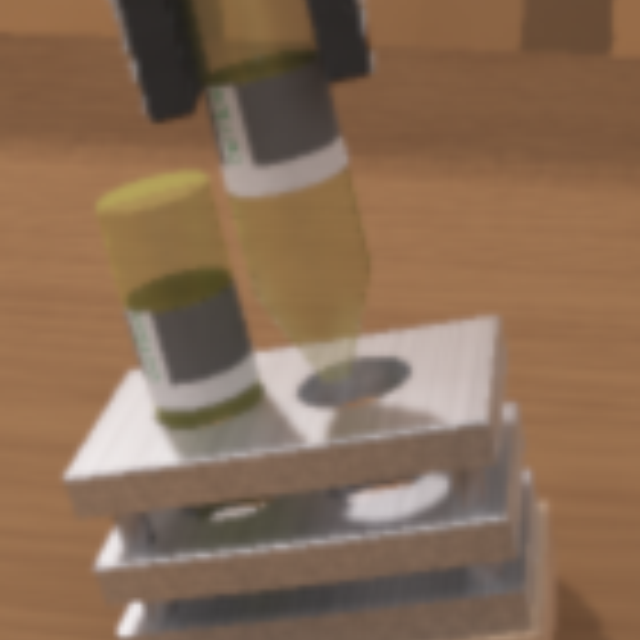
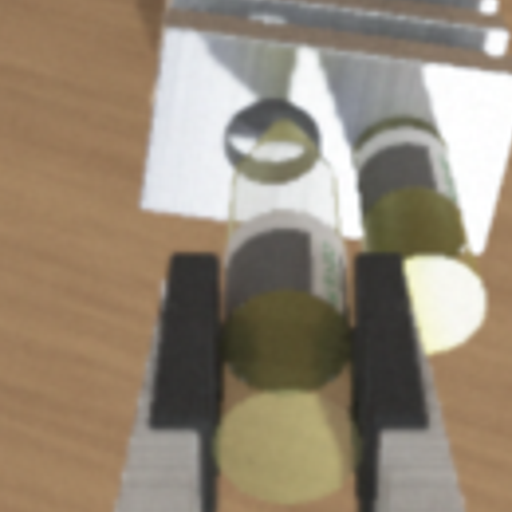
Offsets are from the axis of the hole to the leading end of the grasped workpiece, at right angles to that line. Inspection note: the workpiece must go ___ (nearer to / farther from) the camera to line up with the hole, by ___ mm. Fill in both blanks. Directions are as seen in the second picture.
Farther from, 5 mm
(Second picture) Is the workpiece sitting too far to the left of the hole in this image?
No
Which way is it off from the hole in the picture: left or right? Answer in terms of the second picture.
Right
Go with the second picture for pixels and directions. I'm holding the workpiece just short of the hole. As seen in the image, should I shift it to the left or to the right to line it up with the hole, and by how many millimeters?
To the left, 2 mm
